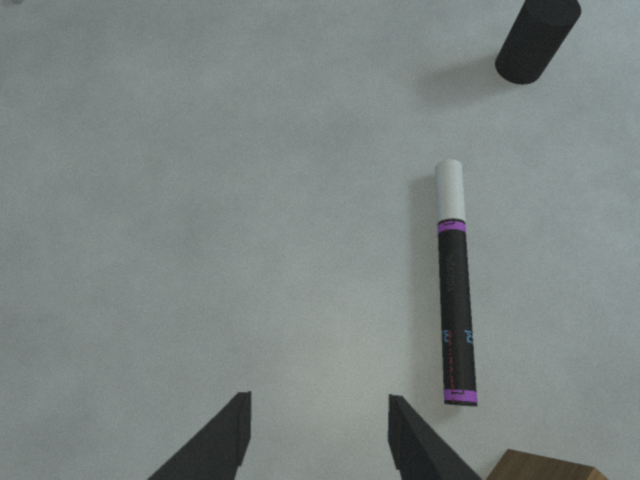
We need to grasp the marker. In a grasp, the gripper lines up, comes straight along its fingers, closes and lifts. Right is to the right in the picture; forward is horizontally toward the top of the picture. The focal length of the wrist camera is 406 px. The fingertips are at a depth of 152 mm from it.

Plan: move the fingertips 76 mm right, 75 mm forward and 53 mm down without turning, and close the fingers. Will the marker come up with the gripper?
Yes.

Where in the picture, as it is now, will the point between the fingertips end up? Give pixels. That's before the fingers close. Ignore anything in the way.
(454, 269)

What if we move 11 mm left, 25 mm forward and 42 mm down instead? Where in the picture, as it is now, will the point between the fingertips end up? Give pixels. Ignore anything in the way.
(297, 359)

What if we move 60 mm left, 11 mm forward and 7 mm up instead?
(155, 383)

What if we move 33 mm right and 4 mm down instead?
(405, 415)

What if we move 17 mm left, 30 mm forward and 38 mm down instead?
(285, 347)

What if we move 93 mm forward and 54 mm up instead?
(319, 119)

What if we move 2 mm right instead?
(324, 415)

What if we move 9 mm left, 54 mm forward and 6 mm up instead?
(298, 273)
